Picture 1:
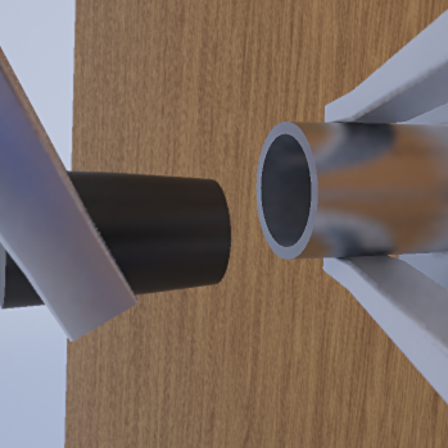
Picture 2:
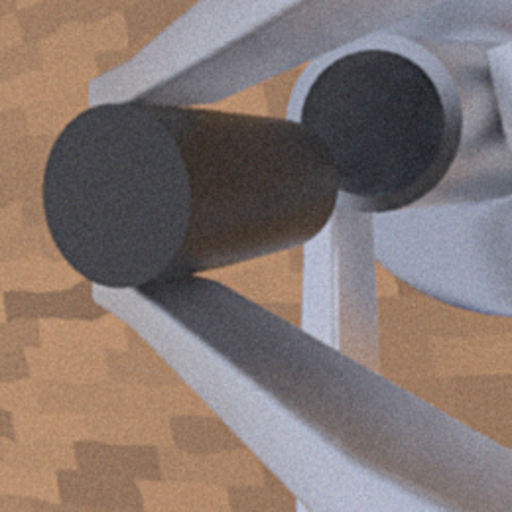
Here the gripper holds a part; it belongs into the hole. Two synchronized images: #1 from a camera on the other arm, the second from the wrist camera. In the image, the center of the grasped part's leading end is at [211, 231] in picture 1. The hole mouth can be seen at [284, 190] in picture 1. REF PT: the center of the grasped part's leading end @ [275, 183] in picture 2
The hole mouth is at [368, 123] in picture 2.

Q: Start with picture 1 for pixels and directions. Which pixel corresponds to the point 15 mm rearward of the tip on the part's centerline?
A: [139, 233]

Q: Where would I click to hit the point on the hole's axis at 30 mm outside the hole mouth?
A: [154, 192]

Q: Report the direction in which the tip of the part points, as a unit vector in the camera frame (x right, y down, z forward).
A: [0.95, -0.01, 0.32]

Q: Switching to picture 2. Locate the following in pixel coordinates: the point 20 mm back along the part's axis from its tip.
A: [203, 189]

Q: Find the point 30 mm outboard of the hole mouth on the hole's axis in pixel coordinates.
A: [271, 124]

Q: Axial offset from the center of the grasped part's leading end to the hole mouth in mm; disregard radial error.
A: 20 mm

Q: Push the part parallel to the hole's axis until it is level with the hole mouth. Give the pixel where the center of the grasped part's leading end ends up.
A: [339, 179]

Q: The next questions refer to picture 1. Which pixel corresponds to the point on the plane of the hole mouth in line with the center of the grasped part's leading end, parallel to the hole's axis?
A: [299, 228]

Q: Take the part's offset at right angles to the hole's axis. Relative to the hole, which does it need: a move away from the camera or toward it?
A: away

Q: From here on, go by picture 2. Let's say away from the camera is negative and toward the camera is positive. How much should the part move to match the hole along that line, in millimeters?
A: +6 mm
